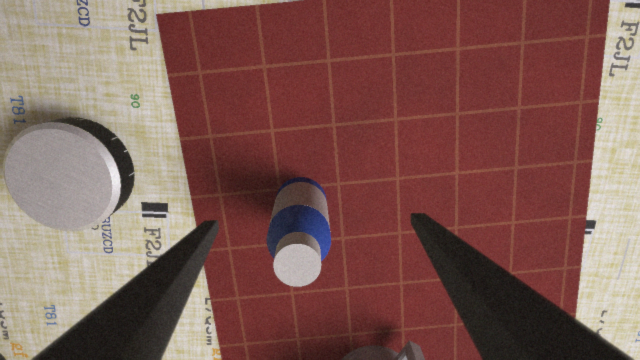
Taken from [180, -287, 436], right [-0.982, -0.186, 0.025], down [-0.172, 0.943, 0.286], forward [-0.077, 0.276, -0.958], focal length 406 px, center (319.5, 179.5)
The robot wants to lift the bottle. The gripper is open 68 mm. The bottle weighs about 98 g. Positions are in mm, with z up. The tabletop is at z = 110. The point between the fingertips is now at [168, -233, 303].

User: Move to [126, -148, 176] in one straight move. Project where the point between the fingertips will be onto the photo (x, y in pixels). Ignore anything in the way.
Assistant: [348, 271]

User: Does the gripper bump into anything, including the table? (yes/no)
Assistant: yes
